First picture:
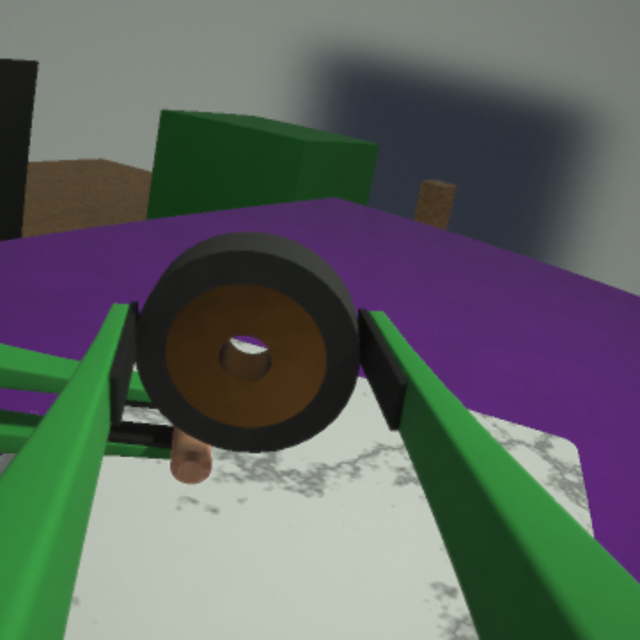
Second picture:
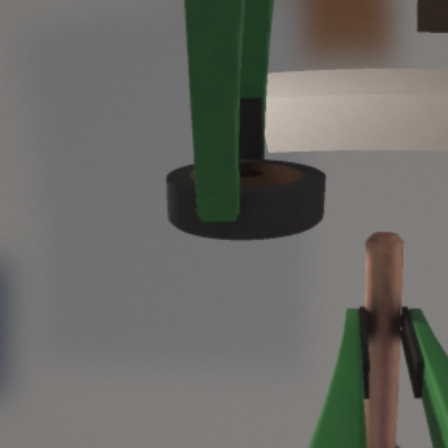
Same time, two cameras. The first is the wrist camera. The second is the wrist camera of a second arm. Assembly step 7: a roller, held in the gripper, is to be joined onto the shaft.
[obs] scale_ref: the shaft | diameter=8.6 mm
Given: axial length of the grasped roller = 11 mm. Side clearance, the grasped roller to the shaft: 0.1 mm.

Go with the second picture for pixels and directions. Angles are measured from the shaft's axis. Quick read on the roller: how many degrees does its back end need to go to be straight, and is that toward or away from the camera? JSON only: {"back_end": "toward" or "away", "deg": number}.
{"back_end": "away", "deg": 9.3}

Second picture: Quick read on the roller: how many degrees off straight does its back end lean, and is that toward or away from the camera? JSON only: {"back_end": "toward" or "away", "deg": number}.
{"back_end": "toward", "deg": 9.3}

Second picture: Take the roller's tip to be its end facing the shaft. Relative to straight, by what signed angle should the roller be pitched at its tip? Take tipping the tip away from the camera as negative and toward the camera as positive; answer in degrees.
+9.3°

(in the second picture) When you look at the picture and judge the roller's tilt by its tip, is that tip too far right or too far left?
The tip is too far left.

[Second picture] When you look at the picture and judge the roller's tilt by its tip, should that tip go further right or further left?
The tip should go further right.

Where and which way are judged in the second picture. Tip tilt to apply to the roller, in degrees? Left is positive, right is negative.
-3.4°

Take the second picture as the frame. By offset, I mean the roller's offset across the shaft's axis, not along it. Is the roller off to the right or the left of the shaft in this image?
The left

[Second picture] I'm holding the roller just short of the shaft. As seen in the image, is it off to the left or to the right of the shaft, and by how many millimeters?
To the left, 32.8 mm

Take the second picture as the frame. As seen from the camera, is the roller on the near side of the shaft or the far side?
far

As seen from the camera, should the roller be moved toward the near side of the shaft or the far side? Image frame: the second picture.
near
